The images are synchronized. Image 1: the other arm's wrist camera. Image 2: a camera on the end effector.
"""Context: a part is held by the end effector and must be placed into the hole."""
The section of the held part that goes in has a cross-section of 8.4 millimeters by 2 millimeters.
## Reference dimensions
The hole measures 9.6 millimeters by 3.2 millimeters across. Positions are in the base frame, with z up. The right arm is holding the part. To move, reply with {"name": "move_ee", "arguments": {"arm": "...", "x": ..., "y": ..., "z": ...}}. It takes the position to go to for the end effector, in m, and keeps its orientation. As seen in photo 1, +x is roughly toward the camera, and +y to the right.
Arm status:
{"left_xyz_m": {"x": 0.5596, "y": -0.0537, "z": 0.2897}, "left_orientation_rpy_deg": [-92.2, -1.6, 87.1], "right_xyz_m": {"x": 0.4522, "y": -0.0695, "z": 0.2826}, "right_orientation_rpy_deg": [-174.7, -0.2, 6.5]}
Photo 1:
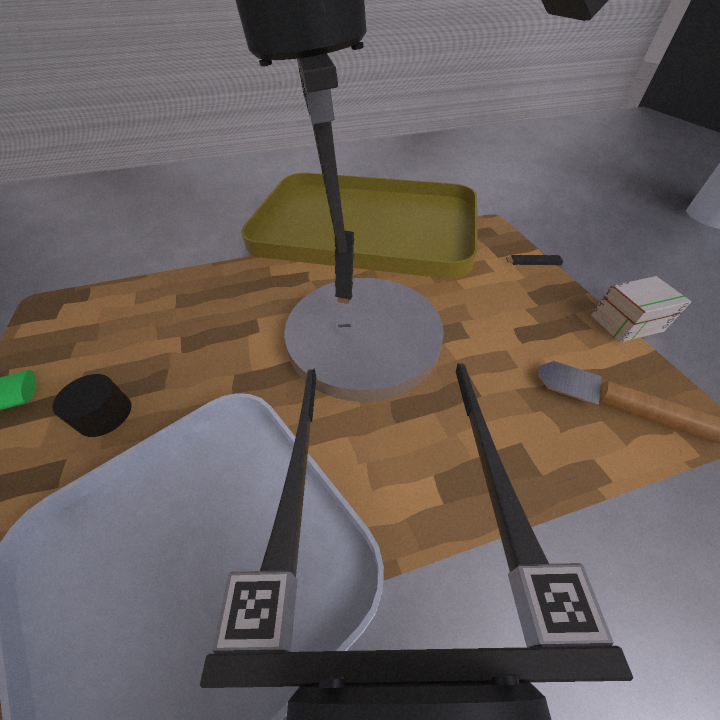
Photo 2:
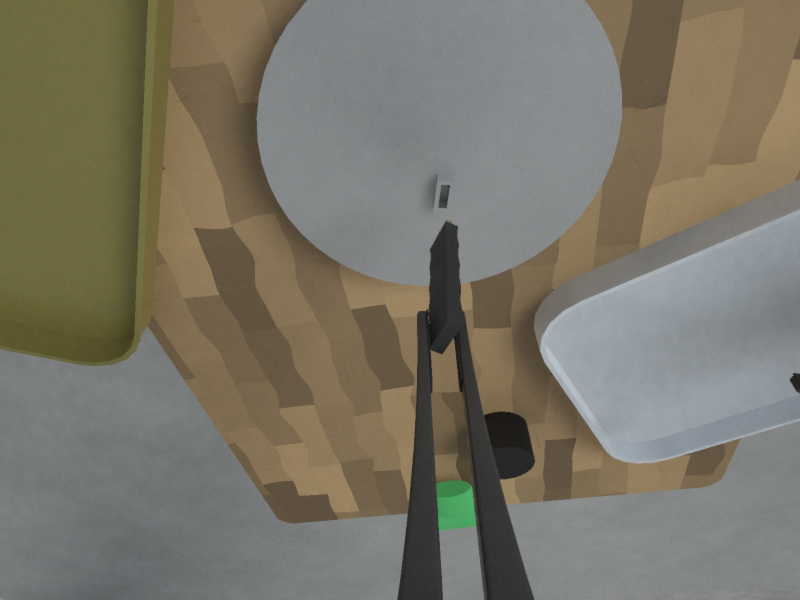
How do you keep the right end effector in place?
{"name": "move_ee", "arguments": {"arm": "right", "x": 0.4522, "y": -0.0695, "z": 0.2826}}
